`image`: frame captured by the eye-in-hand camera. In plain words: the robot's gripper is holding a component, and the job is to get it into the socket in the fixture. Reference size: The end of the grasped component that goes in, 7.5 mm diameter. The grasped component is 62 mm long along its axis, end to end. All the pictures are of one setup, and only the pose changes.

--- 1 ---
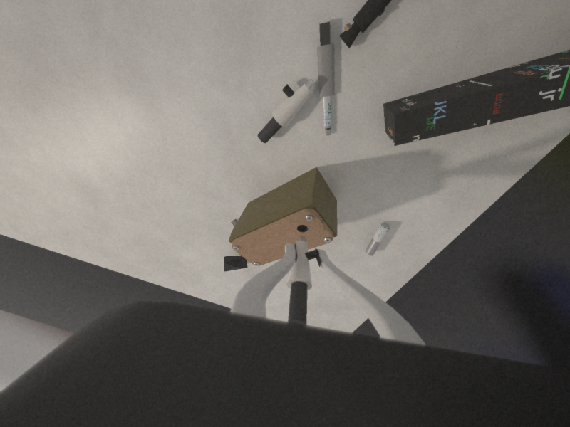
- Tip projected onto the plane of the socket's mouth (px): [302, 228]

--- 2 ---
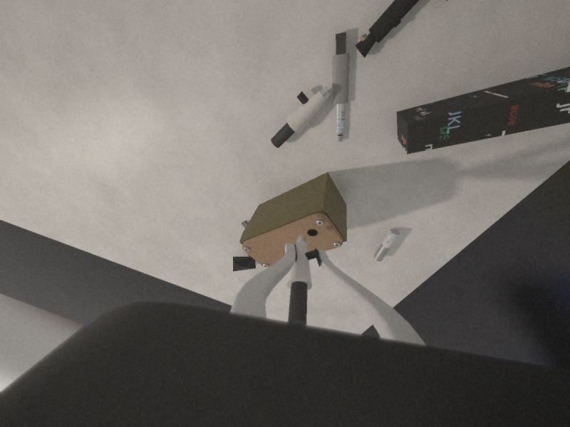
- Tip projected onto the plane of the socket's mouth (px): [303, 227]

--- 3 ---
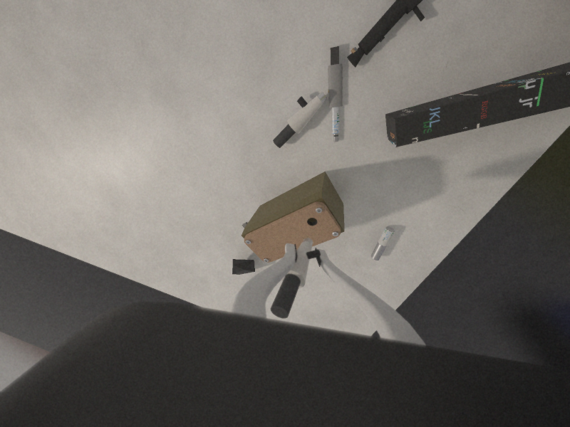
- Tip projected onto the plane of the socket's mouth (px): [309, 220]

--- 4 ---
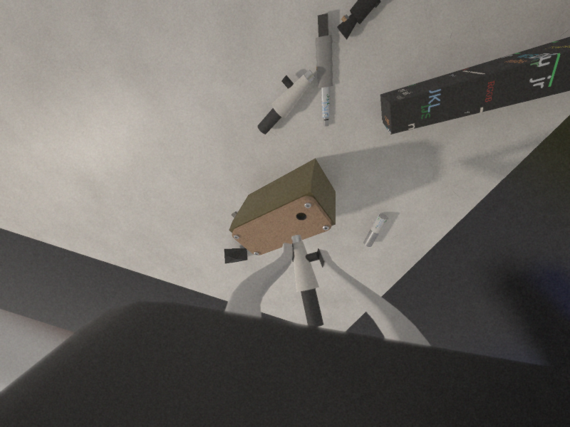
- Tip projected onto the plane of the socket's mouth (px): [297, 215]

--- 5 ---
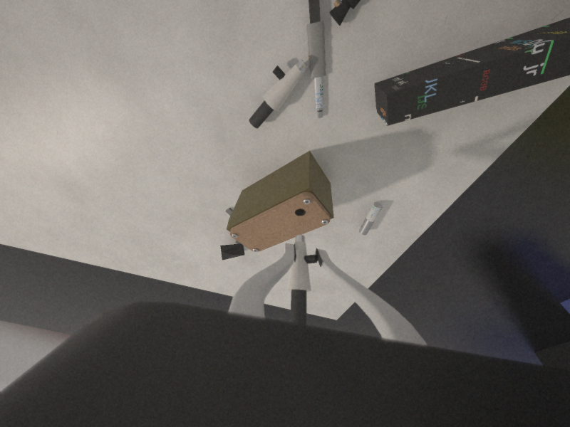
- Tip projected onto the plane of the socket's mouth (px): [299, 214]

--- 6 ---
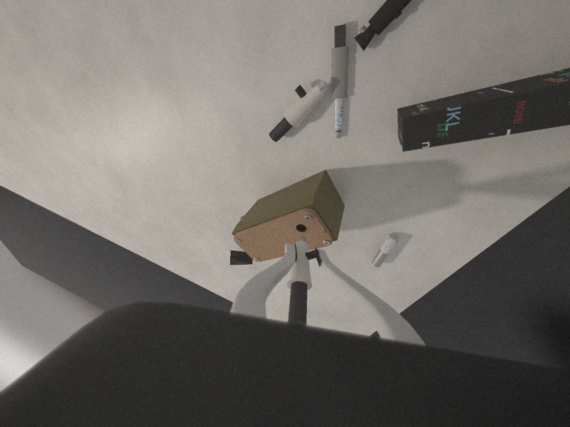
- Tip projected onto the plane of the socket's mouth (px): [304, 229]

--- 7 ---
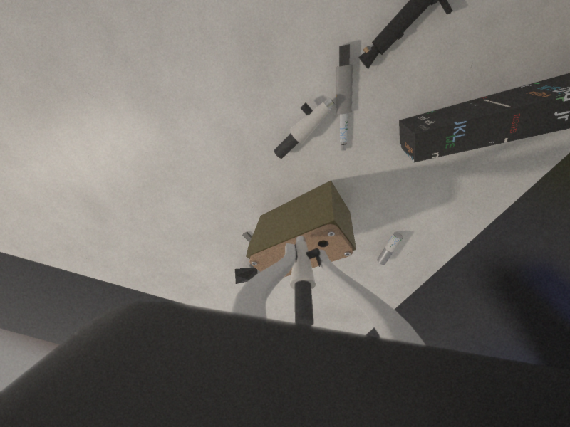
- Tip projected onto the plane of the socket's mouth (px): [300, 234]
